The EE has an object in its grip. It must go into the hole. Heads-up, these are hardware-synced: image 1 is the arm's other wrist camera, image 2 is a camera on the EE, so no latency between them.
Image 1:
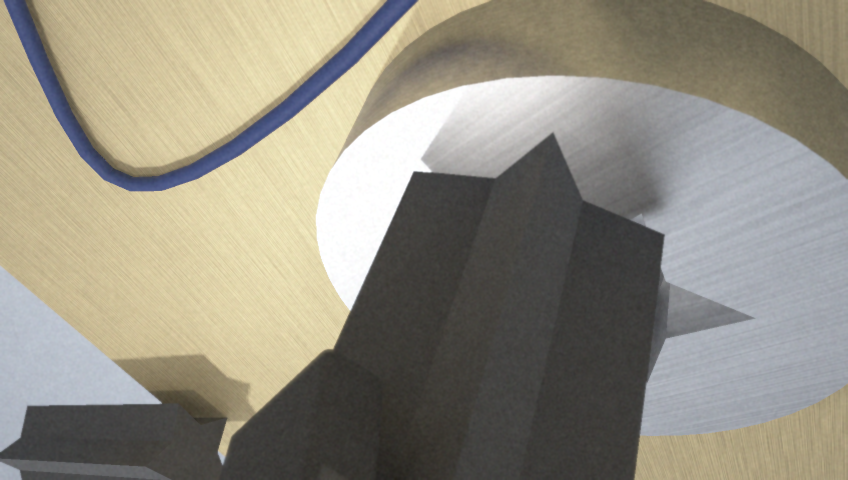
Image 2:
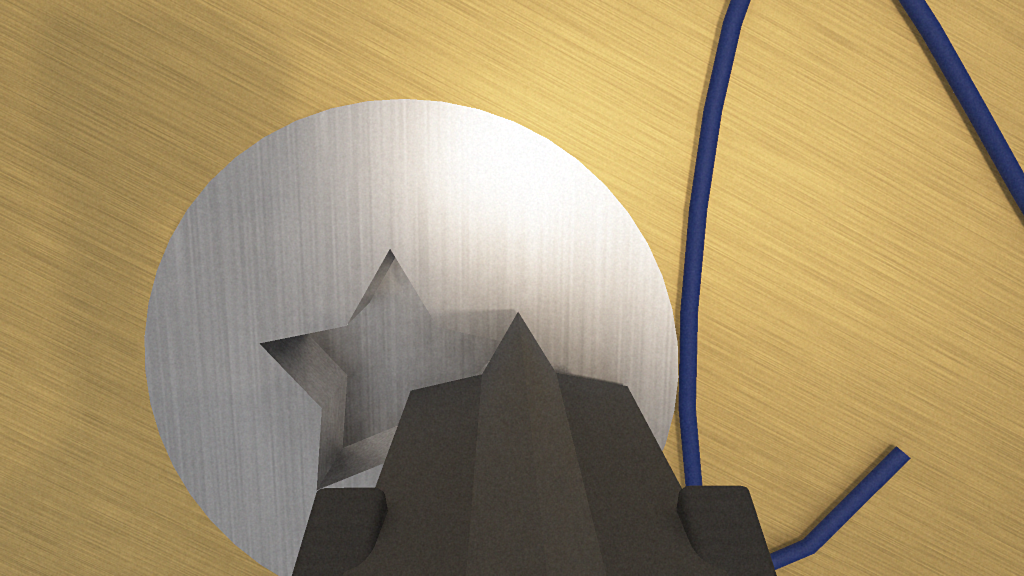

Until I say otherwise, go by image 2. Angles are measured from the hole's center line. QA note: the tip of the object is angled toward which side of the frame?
Left
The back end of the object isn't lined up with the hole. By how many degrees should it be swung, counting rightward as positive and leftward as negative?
-2°
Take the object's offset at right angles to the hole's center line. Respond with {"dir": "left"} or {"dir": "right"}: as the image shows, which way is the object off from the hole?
{"dir": "right"}
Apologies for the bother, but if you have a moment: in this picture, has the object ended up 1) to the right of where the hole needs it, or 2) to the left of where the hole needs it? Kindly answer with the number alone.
1
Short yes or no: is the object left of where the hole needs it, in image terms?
No
